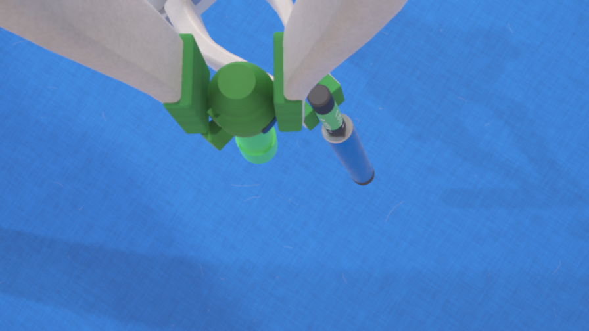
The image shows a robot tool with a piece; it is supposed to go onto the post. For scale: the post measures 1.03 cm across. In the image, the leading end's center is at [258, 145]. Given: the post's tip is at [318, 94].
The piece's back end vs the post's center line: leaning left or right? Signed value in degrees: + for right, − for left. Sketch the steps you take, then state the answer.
Leading end at [258, 145]
50 mm back along its center line: [242, 98]
If it were straight, that would be at [200, 97]
The difference has a component of 40.7 px right
At about 3.21 px/mm, that's 40.7 / 3.21 = 12.7 mm
Its back end leans asin(12.7 / 50) = 15° that way, so its leading end points left
Answer: +15

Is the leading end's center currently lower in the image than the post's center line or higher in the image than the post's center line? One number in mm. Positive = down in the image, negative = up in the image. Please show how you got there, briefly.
Leading end at [258, 145], post at [318, 94]
Gap along the axis ≈ 13.0 mm
Pushed straight on, it lands at [269, 154]
Its miss has a component of 54.9 px down in the image
Scale that way ≈ 2.23 px/mm
Offset = 54.9 / 2.23 = 24.6 mm
Answer: +24.6

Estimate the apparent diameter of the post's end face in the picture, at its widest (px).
20 px

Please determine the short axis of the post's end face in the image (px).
18 px

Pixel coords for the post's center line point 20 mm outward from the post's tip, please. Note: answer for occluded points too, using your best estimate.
[306, 74]

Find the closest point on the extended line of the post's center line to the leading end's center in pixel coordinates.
[311, 82]
